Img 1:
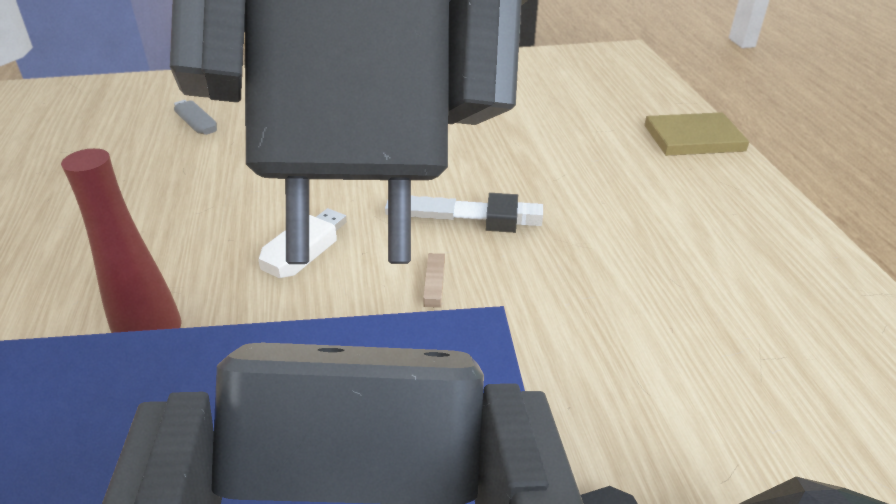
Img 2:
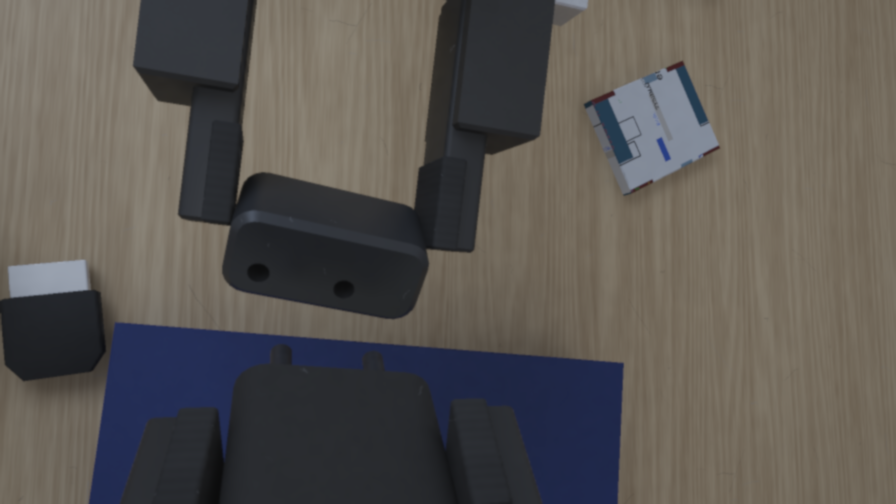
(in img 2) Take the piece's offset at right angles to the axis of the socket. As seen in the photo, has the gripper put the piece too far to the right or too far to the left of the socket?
It has put it too far to the right.
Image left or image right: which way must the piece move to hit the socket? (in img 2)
Image left
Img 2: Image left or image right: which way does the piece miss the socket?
Image right
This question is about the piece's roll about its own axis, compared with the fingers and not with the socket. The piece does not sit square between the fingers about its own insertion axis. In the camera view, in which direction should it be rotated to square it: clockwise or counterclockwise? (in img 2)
Counterclockwise
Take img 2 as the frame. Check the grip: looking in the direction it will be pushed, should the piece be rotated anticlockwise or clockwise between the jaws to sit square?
It should be rotated anticlockwise between the jaws.
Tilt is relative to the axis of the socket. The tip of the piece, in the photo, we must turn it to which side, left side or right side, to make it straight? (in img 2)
right
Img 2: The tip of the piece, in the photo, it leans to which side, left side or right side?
left
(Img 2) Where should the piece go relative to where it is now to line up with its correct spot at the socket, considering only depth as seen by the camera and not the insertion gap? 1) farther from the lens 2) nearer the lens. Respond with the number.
2
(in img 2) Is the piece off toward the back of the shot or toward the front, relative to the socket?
Toward the back
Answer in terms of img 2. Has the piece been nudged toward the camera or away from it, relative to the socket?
Away from it
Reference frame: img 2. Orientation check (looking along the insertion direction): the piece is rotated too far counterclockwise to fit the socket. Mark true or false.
True
